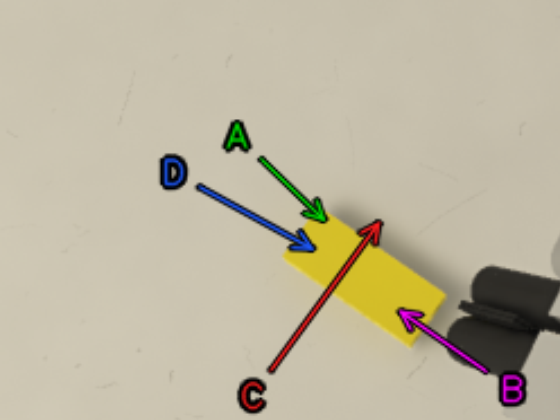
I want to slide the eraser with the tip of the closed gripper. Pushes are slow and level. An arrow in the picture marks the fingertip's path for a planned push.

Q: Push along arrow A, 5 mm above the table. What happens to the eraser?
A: It slides along with almost no turn.
